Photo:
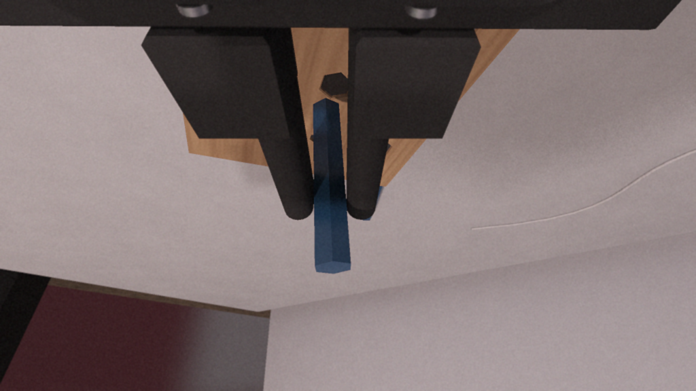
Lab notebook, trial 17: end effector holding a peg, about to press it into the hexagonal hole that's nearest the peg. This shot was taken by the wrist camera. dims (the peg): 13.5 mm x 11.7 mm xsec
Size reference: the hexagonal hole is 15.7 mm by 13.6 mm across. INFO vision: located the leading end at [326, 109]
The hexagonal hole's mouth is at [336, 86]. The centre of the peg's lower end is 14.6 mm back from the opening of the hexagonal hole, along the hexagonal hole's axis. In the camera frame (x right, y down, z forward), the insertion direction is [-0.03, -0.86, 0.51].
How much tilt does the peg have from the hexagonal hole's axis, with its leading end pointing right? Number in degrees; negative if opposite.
-2

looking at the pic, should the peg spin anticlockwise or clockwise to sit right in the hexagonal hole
clockwise

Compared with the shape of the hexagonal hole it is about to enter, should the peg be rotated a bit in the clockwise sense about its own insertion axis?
Yes

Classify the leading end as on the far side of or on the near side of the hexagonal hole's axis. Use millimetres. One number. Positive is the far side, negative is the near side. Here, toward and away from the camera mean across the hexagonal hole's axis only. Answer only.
1.1

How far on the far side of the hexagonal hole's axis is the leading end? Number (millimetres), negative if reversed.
1.1

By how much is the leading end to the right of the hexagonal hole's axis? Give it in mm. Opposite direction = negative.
-4.7
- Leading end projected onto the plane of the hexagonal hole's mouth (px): [326, 88]
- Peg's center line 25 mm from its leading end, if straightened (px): [326, 151]
